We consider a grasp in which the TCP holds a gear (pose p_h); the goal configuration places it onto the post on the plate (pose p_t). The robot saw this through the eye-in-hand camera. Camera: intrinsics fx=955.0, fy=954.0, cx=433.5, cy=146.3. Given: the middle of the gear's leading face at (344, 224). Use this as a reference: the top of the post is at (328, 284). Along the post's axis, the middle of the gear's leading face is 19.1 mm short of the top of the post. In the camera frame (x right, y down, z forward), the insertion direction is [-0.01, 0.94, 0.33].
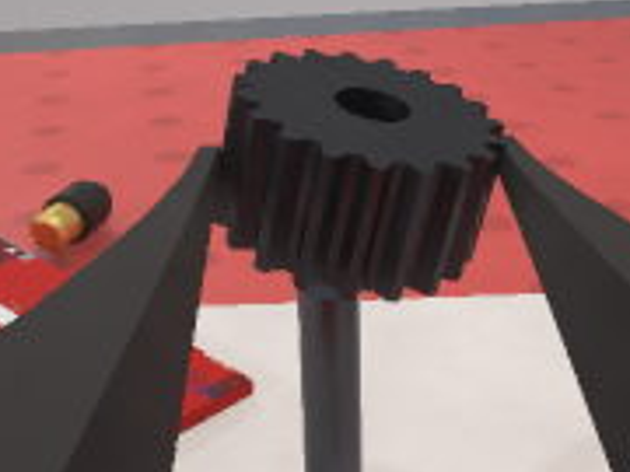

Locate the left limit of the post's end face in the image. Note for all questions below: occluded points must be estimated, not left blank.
(297, 285)
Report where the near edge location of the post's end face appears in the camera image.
(328, 299)
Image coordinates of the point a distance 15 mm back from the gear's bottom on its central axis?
(365, 136)
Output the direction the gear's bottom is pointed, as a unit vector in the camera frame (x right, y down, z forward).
[-0.24, 0.88, 0.41]
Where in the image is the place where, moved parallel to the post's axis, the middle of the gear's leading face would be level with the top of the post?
(347, 335)
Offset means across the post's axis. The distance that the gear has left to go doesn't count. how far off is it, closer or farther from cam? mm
closer, 17.5 mm
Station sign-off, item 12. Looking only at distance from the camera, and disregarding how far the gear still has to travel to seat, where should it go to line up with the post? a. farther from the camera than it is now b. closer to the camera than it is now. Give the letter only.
a
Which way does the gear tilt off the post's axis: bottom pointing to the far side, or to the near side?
far side
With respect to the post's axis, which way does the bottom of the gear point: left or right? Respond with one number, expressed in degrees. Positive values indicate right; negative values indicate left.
-12
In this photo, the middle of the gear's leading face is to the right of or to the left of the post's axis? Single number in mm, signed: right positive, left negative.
+2.9
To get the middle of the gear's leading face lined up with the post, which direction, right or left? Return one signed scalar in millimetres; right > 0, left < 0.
-2.9
